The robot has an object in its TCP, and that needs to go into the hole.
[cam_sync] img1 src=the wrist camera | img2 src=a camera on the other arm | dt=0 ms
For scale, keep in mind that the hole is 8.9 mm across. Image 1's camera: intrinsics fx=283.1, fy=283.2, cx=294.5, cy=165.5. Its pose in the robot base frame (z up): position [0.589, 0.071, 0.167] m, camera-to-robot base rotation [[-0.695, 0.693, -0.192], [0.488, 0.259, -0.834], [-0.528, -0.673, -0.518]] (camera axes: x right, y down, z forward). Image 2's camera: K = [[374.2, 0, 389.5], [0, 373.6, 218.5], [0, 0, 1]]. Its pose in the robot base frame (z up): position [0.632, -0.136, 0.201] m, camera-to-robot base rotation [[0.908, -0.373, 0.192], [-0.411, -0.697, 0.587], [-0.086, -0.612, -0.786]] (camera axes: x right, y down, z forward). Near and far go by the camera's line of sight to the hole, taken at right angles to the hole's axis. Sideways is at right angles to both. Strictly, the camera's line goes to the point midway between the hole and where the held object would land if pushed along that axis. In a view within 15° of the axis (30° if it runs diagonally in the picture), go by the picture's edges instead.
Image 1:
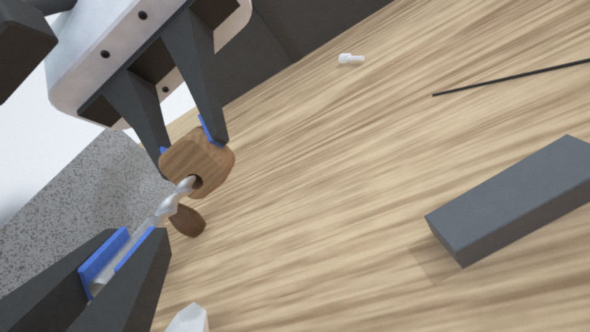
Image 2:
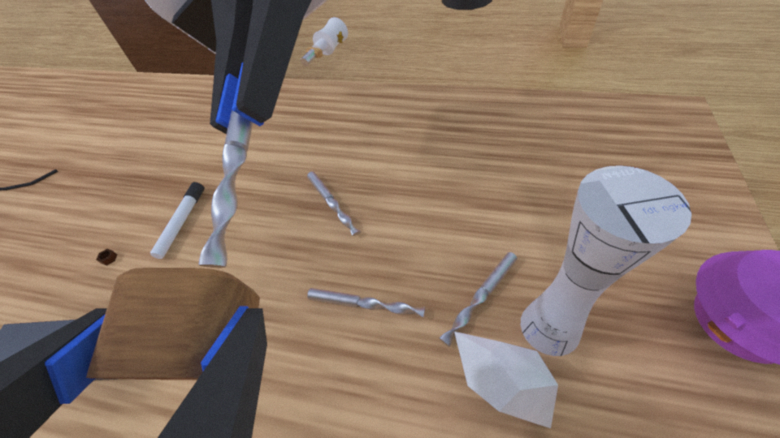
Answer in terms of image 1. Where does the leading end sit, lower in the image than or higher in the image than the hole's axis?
Higher
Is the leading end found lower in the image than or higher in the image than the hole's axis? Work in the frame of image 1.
Higher
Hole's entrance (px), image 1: [194, 182]
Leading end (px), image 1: [190, 181]
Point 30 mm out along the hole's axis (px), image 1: [170, 212]
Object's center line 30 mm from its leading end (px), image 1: [164, 212]
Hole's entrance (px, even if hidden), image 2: [220, 287]
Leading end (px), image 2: [212, 266]
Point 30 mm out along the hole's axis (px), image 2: [238, 189]
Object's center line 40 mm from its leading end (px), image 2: [237, 143]
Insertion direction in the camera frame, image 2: [0.00, 0.91, -0.41]
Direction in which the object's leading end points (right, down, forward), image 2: [0.00, 0.91, -0.41]
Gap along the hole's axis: 5.4 mm
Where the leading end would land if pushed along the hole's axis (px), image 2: [208, 285]
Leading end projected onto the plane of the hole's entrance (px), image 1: [194, 176]
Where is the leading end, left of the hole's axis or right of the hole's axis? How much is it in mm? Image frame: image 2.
Left, 3.0 mm
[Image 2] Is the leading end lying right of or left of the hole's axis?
Left
